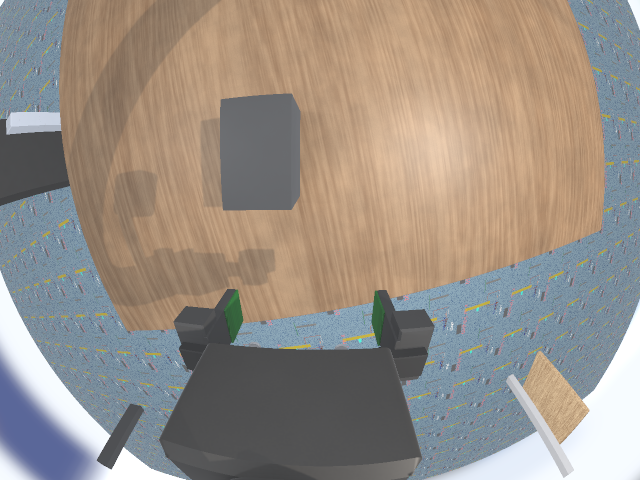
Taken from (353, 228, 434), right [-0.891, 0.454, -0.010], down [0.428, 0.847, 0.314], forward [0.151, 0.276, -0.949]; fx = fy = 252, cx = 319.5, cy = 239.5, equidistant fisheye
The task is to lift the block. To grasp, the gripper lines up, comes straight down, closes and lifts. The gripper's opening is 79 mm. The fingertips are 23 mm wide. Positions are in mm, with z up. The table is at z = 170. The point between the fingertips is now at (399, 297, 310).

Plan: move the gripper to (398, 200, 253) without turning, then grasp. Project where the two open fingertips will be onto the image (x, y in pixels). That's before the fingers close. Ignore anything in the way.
(201, 160) and (304, 153)

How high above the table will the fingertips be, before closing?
83 mm

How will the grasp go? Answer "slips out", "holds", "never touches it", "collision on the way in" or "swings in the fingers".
never touches it
